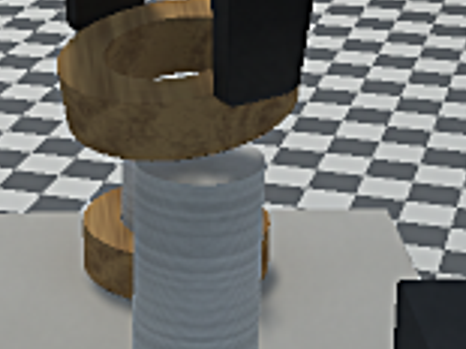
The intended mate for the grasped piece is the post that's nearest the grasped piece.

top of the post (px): (199, 158)
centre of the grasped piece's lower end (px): (182, 103)
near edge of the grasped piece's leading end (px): (182, 160)
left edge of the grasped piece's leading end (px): (67, 116)
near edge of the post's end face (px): (199, 184)
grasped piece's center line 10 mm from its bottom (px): (174, 50)
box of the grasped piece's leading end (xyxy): [67, 52, 299, 162]
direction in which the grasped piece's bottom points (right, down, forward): [0.16, 0.88, 0.46]
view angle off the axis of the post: 68°
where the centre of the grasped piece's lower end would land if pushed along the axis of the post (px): (181, 169)
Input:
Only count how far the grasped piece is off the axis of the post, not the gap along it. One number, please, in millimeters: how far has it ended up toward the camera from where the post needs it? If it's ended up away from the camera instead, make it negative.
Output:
+5 mm
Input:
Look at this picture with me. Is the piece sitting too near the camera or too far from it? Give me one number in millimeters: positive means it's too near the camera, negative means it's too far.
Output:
+5 mm
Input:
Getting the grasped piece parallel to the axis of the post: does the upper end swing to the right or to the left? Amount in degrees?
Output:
right, 9°
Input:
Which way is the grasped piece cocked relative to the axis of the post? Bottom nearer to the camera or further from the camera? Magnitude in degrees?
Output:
further, 7°
